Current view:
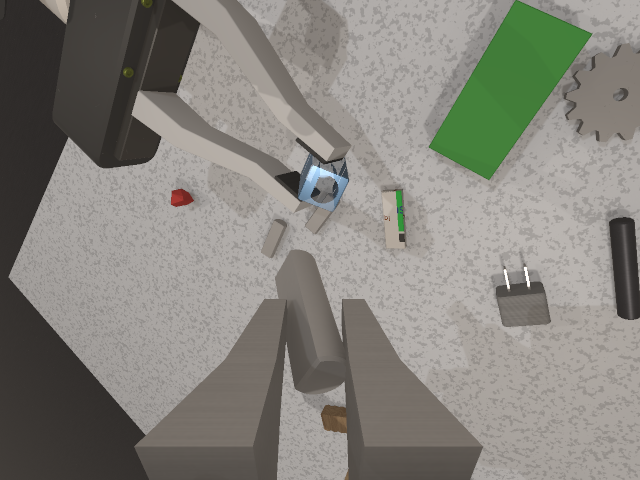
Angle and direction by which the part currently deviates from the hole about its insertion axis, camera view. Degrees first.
5° clockwise
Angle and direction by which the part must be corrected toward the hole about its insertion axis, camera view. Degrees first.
5° counterclockwise
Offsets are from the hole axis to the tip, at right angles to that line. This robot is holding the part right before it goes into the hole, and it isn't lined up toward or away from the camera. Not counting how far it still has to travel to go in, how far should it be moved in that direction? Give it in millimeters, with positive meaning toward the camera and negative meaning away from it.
-1.9 mm
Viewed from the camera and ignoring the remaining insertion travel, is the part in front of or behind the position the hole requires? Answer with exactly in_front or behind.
in_front
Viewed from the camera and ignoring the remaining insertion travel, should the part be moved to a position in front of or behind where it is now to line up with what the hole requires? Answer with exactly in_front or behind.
behind
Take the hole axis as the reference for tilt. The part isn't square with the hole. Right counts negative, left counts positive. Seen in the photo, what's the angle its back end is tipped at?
-13°
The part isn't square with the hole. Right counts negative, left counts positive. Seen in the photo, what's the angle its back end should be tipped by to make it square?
13°
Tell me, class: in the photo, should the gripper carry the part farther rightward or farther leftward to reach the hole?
It should carry it farther rightward.
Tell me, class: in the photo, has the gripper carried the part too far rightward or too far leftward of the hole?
It has carried it too far leftward.
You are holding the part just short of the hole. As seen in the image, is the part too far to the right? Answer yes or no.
No
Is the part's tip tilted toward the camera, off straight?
Yes.
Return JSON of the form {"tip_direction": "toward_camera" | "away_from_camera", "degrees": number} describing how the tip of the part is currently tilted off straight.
{"tip_direction": "toward_camera", "degrees": 5}
